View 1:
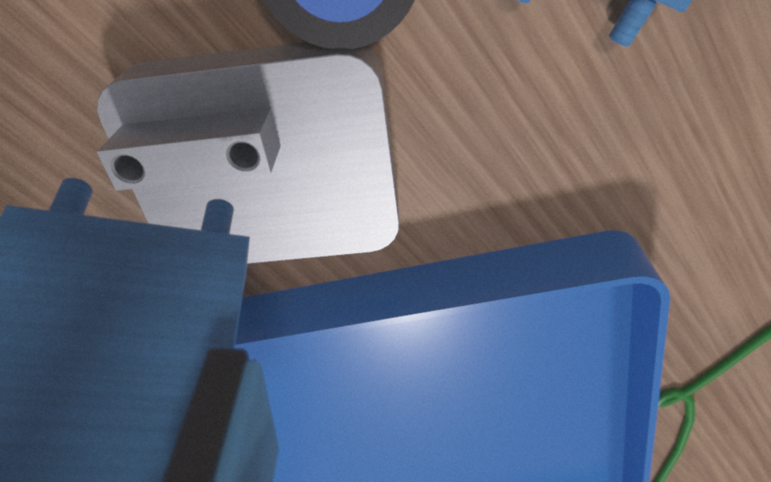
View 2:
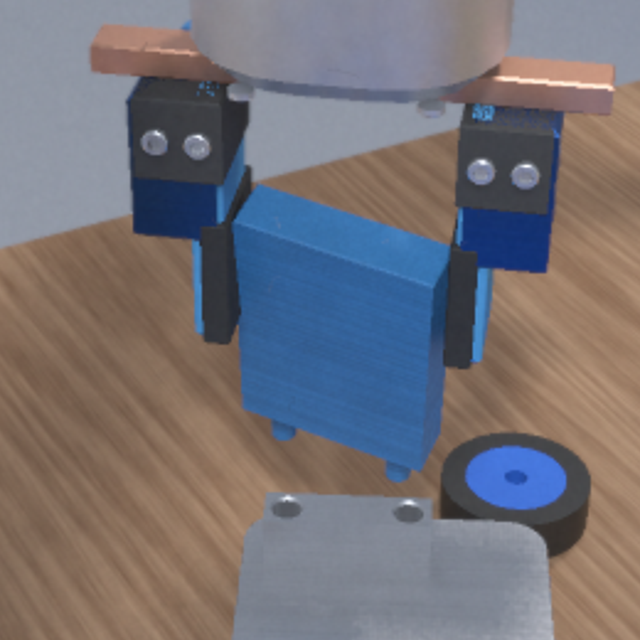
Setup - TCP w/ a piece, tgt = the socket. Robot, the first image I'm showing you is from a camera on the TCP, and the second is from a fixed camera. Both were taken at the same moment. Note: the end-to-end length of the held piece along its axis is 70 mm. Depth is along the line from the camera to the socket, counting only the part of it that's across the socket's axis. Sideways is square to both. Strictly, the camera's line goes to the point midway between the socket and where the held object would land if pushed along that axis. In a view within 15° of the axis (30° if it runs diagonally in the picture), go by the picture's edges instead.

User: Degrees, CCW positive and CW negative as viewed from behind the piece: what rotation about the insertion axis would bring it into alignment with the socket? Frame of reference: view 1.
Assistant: 21°

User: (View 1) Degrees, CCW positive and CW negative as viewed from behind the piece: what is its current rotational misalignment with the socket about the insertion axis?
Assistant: -21°

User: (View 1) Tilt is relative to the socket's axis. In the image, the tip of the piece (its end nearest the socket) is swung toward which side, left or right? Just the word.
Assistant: left

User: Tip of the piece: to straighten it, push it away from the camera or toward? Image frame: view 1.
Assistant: Away

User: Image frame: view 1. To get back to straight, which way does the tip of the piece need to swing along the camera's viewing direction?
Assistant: Away from the camera

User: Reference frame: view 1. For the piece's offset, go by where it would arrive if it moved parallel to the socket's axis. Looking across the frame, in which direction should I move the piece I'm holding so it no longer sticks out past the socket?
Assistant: To the right.

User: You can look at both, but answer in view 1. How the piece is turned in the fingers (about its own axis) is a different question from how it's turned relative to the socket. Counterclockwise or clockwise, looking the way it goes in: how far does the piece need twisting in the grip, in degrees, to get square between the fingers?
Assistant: counterclockwise, 15 degrees

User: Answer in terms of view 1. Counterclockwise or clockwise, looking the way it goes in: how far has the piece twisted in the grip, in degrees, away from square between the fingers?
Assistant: clockwise, 15 degrees
